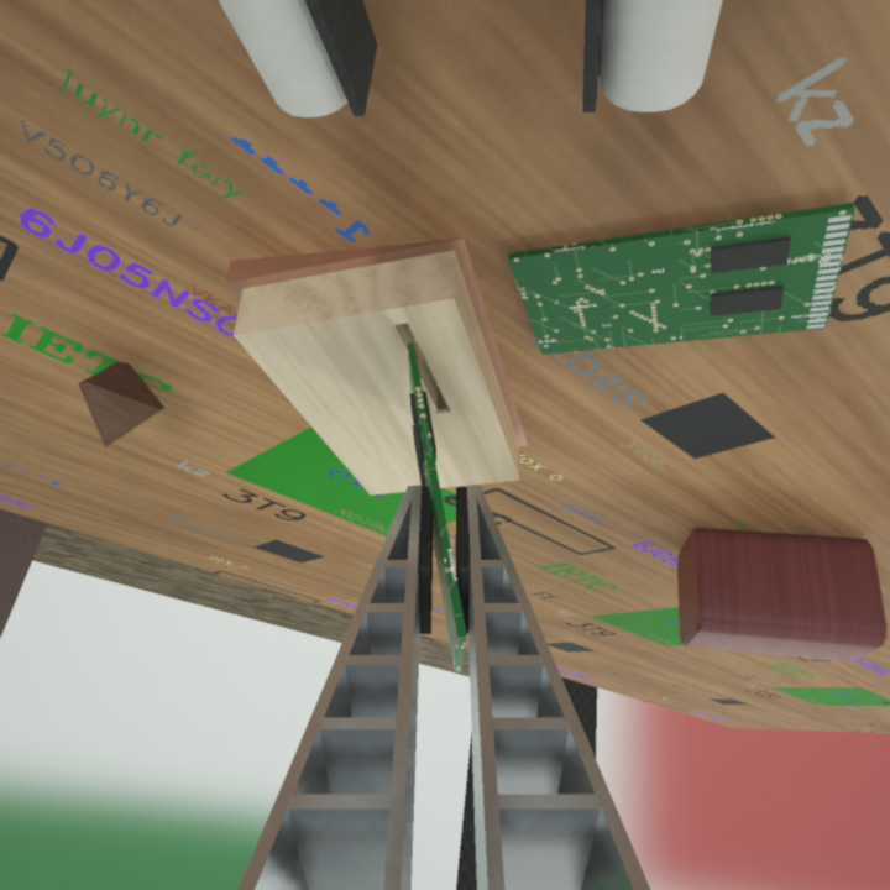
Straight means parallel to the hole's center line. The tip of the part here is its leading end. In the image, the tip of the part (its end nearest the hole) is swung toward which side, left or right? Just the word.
left
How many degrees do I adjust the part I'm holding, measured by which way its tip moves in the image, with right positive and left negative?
10°
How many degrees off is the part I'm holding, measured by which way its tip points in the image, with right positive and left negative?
-10°
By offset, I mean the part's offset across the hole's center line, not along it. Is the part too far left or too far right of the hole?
left
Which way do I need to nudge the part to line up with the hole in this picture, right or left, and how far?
Right, 2.3 mm
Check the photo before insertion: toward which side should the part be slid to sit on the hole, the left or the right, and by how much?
The right, 2.3 mm
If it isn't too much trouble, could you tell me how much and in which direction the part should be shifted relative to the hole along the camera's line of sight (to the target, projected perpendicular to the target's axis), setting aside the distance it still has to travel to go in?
1.5 mm toward the camera
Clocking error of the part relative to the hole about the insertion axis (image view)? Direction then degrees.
CW 14 deg
